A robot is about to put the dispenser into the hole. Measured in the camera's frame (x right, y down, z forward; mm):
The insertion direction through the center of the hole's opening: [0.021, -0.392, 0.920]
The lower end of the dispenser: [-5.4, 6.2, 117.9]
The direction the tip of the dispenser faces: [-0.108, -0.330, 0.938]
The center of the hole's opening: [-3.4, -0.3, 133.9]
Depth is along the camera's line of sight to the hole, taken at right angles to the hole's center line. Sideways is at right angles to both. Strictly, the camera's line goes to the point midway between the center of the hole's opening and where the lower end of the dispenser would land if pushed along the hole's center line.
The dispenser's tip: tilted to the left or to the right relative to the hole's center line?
Left

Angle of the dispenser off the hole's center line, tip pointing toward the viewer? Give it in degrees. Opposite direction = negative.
-5

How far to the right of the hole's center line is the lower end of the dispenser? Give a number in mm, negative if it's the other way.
-1.7

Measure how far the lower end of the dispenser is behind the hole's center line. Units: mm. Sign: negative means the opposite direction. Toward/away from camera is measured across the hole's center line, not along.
0.0
